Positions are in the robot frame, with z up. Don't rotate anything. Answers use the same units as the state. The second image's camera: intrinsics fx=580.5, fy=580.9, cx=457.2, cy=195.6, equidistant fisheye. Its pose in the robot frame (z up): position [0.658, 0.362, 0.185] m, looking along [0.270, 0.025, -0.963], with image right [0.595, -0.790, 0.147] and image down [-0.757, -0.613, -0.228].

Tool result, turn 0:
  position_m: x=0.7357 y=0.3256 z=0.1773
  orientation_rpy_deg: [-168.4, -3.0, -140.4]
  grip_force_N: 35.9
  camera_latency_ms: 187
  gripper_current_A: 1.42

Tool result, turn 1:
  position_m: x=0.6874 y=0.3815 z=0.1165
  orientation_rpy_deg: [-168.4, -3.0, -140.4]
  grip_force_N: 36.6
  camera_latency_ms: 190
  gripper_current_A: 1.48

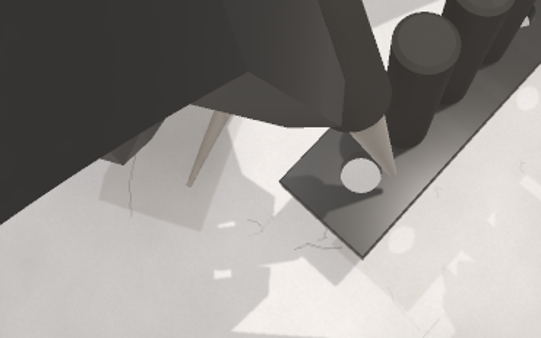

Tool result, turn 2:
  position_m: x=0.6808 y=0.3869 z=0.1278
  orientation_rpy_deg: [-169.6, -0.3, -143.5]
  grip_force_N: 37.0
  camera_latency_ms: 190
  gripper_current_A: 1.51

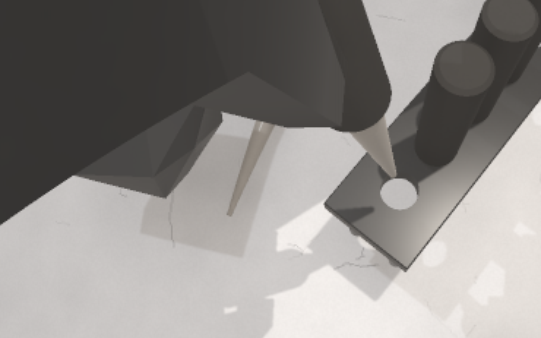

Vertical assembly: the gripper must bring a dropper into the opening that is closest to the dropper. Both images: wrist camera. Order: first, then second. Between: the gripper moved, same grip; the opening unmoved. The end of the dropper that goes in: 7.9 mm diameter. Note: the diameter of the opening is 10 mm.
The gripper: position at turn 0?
x=0.7357 y=0.3256 z=0.1773
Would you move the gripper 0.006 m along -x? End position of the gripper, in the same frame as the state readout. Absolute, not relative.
x=0.6748 y=0.3869 z=0.1278
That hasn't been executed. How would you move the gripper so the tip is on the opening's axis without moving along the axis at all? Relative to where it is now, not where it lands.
x=0.0033 y=-0.0007 z=0.0000
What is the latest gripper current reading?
1.51 A
